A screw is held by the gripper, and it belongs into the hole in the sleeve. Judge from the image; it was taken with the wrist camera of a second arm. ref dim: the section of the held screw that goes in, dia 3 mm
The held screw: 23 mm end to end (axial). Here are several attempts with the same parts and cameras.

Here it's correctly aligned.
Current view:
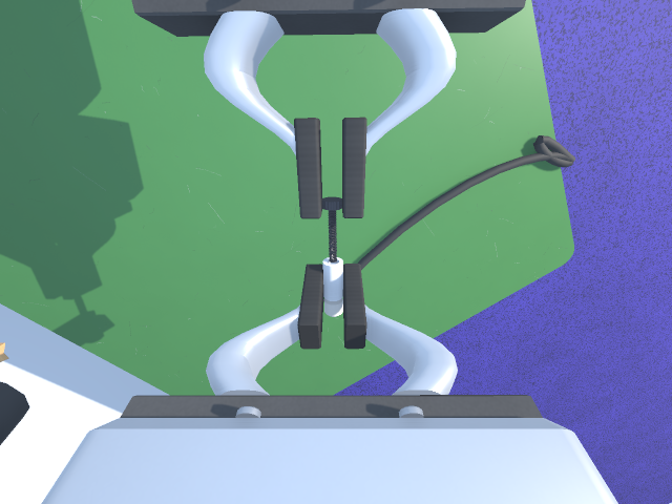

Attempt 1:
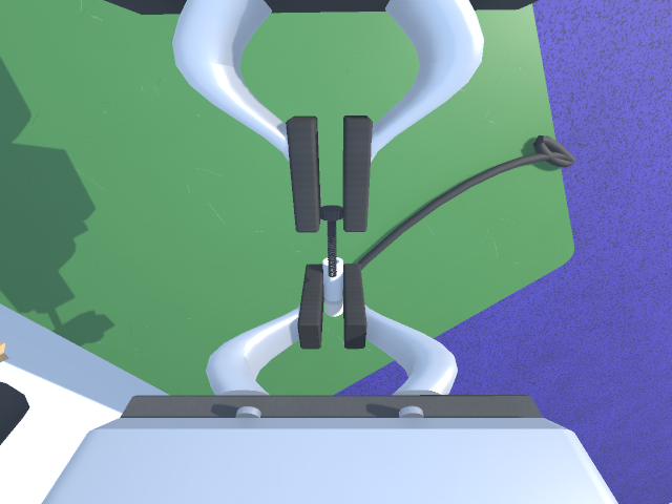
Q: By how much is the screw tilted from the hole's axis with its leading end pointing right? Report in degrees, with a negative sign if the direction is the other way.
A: 0
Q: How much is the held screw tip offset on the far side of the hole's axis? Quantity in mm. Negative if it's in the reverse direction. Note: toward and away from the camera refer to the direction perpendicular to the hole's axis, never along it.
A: -10.7
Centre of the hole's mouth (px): (333, 261)

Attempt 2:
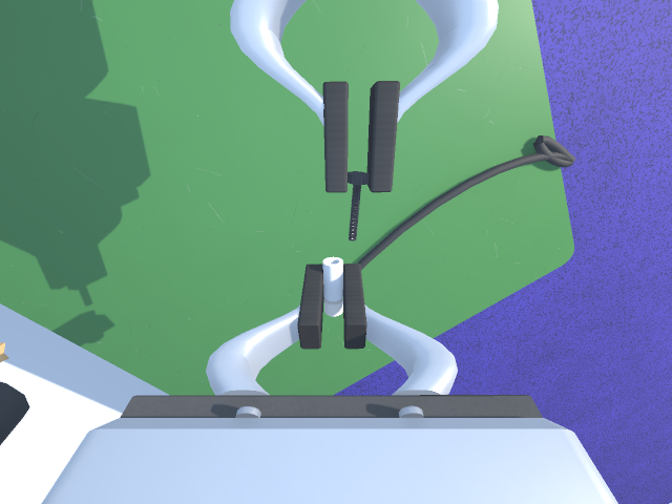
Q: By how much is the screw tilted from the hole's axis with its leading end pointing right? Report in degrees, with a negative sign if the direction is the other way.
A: -4
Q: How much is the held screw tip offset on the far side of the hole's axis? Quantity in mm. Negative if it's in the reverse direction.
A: +0.2
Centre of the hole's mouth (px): (333, 261)

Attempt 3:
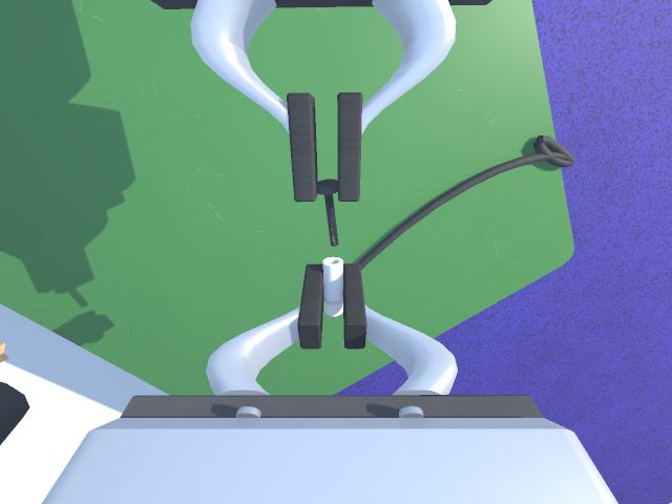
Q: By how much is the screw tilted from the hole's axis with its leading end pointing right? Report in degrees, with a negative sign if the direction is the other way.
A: +5
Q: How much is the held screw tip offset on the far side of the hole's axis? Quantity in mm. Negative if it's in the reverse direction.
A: +1.2
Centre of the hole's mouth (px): (333, 261)

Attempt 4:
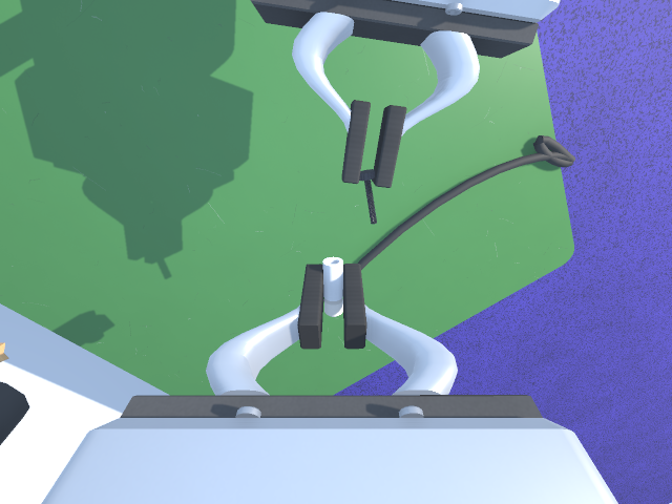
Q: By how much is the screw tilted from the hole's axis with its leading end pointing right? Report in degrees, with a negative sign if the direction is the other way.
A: +11
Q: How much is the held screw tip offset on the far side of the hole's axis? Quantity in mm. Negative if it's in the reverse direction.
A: +28.5
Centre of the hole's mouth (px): (333, 261)

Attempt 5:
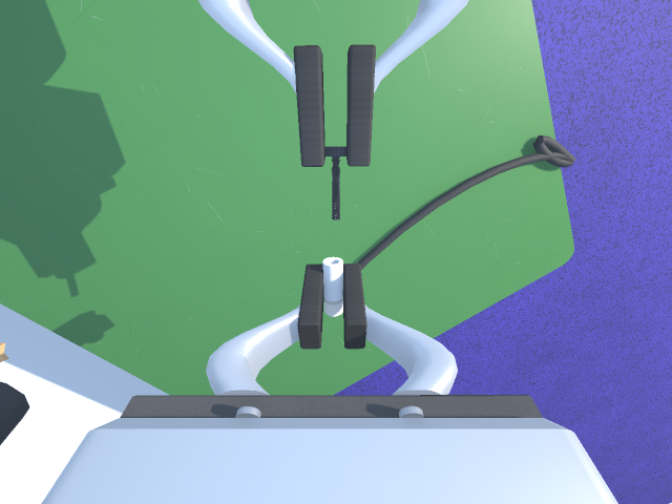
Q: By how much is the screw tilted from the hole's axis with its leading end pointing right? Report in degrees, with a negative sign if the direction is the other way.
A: 0
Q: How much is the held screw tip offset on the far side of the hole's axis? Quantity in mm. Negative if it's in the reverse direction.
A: -1.0
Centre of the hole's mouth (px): (333, 261)

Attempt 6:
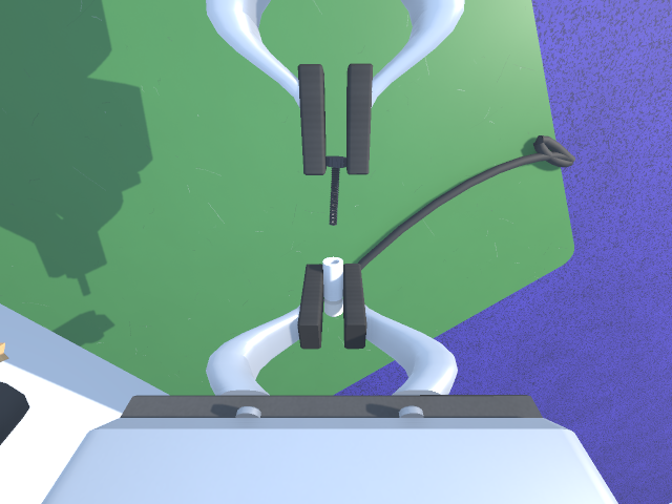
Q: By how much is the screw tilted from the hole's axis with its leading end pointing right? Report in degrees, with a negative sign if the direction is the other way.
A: -4
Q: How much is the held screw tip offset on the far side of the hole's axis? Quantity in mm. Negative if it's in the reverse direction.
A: +3.7
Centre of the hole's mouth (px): (333, 261)

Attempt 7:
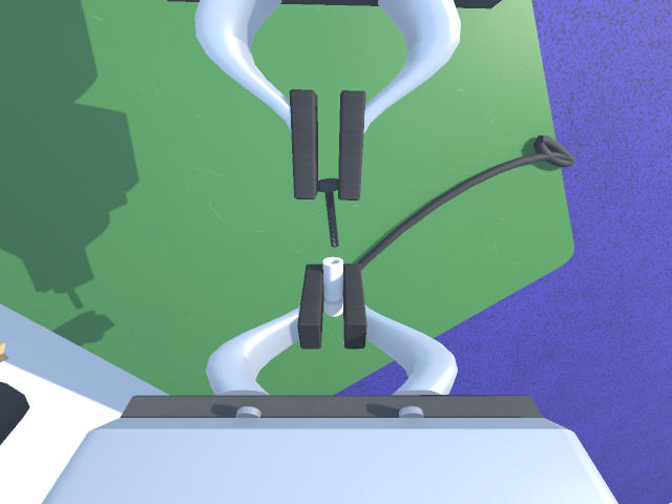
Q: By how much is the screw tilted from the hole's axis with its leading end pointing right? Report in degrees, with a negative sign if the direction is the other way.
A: +5
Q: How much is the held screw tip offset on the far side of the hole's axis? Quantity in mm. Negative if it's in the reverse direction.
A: -0.9
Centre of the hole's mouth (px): (333, 261)
